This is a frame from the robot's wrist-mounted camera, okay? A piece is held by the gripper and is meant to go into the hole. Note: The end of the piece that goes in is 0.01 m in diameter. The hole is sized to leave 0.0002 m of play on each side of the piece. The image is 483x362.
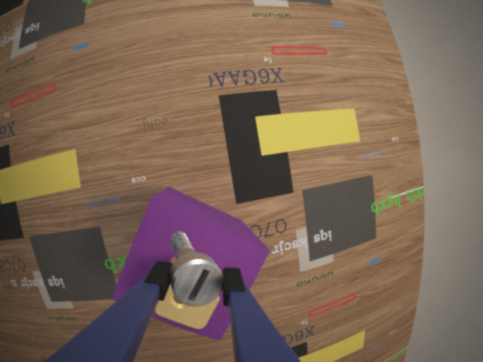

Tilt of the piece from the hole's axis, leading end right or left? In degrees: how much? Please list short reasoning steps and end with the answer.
Leading end at (178, 239)
50 mm back along its center line: (194, 275)
If it were straight, that would be at (170, 275)
The difference has a component of 23.4 px right
At about 2.66 px/mm, that's 23.4 / 2.66 = 8.8 mm
Its rear end leans asin(8.8 / 50) = 10° that way, so its leading end points left
Answer: left, 10°
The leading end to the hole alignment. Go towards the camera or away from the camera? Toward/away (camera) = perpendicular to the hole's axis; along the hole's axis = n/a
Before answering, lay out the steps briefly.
Leading end at (178, 239), hole at (181, 299)
Gap along the axis ≈ 2.1 mm
Pushed straight in, it lands at (178, 238)
Its miss has a component of 59.9 px towards the camera
Scale that way ≈ 1.5 px/mm
Offset = 59.9 / 1.5 = 39.9 mm
Answer: away
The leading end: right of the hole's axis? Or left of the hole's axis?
left
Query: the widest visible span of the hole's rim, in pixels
17 px
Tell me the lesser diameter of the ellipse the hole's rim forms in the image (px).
14 px
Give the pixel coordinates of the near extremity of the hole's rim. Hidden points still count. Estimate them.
(182, 292)
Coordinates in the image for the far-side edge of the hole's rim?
(180, 305)
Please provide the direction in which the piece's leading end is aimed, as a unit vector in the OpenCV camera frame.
[-0.34, -0.05, 0.94]
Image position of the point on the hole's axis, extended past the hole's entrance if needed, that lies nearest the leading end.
(181, 300)
